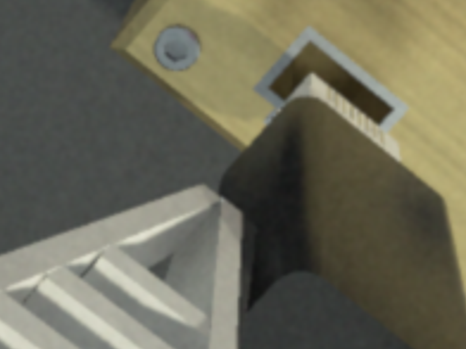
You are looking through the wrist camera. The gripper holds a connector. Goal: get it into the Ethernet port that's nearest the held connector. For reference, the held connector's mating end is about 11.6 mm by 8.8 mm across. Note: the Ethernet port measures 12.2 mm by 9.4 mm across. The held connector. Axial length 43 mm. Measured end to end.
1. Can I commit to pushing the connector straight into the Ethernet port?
Yes. It's lined up and straight, so slide it straight in.
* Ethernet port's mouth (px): (331,98)
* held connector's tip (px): (333,130)
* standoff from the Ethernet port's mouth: 8.9 mm
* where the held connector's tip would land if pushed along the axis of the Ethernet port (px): (333,97)
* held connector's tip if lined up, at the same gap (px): (331,131)
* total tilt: 0°
